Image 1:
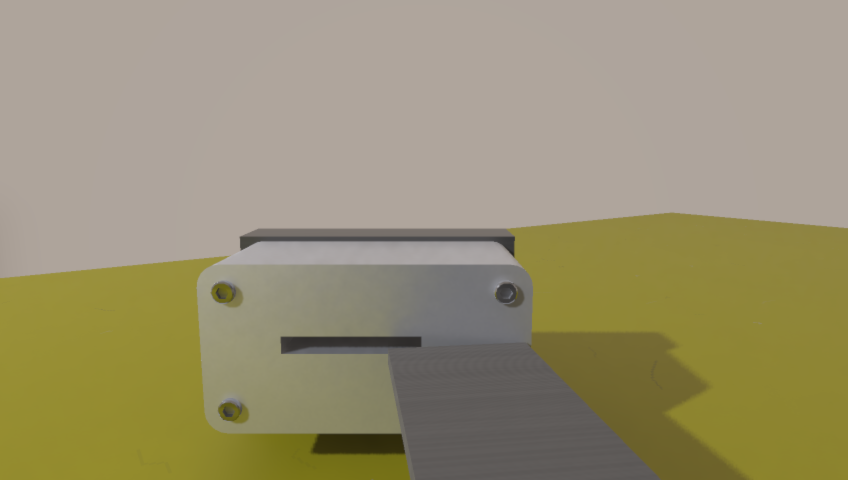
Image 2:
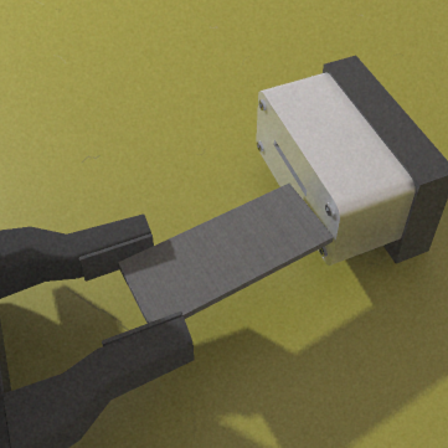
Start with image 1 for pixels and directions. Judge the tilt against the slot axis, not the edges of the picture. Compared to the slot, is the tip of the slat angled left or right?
Left.

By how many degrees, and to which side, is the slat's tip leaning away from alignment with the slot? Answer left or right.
7.6 degrees, left

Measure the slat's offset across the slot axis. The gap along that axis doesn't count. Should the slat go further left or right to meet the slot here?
left
